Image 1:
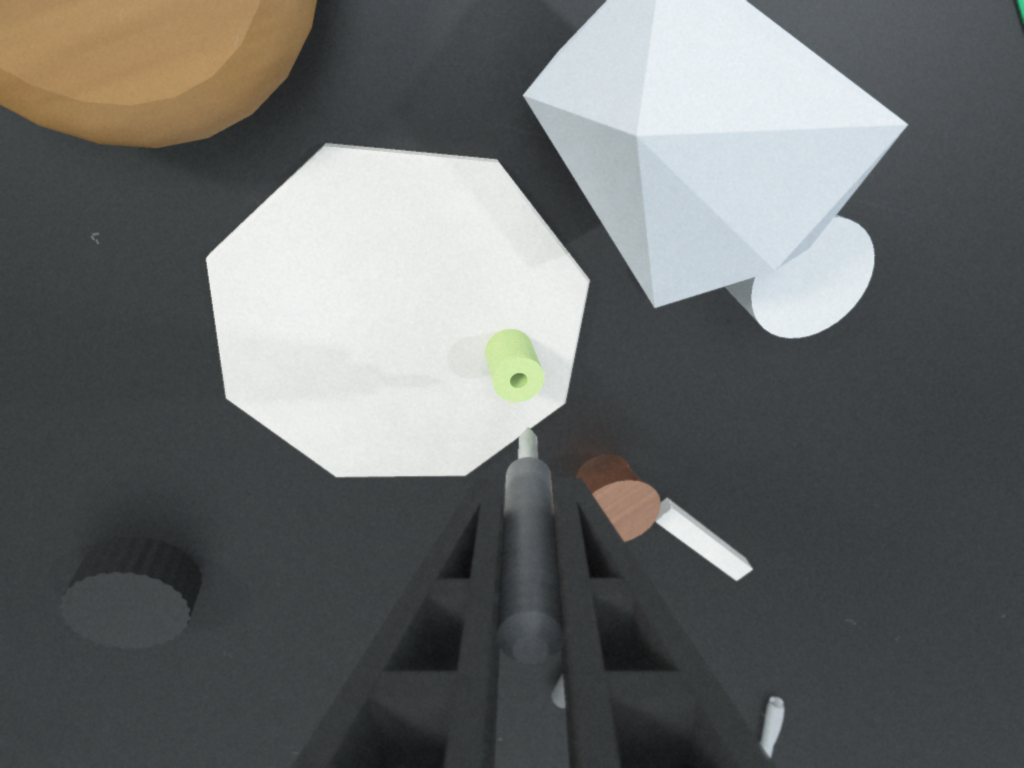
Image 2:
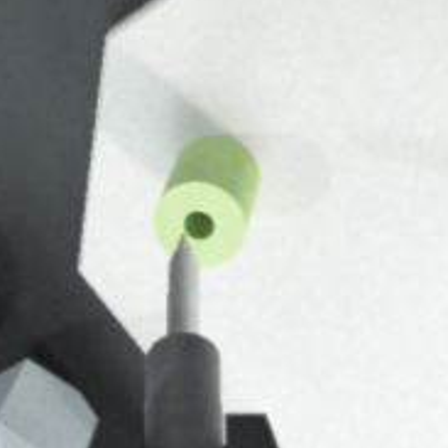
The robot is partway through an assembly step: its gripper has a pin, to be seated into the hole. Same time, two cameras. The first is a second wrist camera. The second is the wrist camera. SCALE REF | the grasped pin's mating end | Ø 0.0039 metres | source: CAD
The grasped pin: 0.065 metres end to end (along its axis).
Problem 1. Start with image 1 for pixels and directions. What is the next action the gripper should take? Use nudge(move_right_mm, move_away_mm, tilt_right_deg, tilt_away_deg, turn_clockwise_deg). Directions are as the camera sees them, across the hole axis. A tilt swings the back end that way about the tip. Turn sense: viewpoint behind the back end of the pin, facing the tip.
nudge(1.3, -4.8, 7, 14, 0)
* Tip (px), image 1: (527, 428)
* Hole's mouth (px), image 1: (518, 380)
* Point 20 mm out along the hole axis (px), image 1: (535, 430)
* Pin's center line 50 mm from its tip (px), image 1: (529, 573)
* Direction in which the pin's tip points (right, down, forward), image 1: [0.02, -0.36, 0.93]
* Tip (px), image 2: (183, 235)
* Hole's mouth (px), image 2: (199, 225)
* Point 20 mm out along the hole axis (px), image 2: (171, 301)
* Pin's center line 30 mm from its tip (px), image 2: (183, 412)
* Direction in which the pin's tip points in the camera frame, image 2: [0.00, -0.74, 0.68]
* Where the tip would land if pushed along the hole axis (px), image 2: (200, 191)
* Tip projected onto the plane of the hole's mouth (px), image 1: (518, 398)
